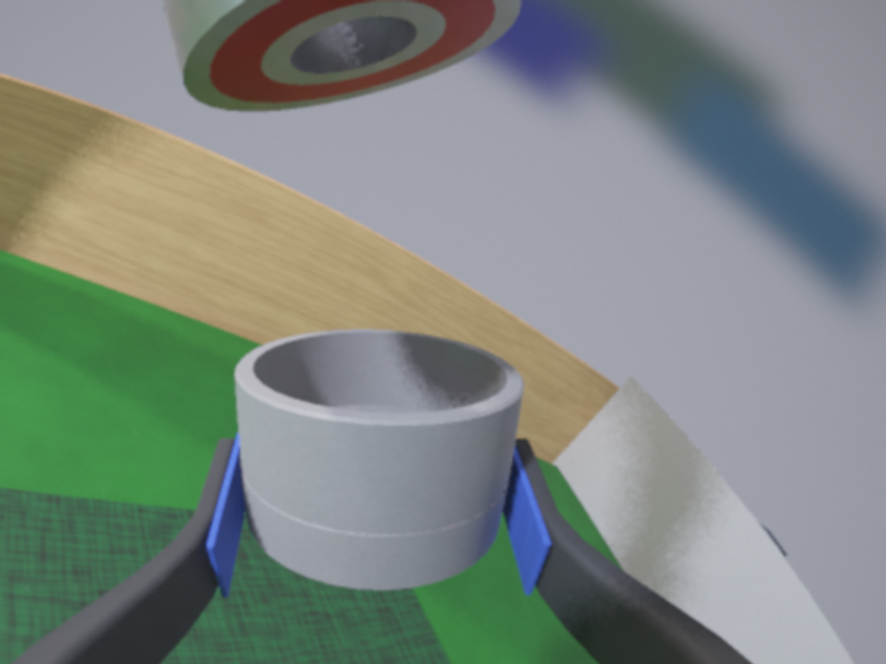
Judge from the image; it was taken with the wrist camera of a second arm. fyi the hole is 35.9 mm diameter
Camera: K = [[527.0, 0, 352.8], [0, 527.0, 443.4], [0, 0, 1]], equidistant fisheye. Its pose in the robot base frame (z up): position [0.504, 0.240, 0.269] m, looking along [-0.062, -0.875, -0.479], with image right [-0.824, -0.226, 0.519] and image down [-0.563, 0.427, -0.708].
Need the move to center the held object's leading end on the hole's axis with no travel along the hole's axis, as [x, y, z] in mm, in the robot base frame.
[-1.1, -15.6, 0.6]
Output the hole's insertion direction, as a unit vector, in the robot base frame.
[-0.51, 0.00, -0.86]
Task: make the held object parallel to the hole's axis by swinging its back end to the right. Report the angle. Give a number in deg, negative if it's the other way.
17
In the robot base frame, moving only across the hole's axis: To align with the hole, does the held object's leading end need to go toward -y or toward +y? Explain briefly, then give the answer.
Move to the right ≈ 4.3 mm, along [-0.84, -0.19, 0.50]
Move away from the viewer ≈ 15.0 mm, along [0.17, -0.98, -0.10]
y: 4.3 × -0.19 + 15.0 × -0.98 = -15.5 mm
Answer: -y
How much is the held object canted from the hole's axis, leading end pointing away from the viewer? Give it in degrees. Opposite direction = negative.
-7
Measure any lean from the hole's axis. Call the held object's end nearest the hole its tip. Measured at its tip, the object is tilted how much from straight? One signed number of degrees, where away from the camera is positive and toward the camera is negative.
-7°
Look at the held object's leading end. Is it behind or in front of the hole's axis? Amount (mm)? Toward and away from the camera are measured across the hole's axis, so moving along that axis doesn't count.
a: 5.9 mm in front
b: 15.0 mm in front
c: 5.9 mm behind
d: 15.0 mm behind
b
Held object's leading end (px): (354, 46)
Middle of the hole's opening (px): (380, 363)
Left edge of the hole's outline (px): (255, 360)
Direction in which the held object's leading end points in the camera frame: [0.26, 0.92, 0.31]
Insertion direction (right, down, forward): [-0.02, 0.90, 0.44]
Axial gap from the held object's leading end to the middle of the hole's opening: 39.6 mm
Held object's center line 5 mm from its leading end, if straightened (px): (355, 5)
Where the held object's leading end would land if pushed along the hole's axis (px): (345, 401)
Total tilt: 18 degrees
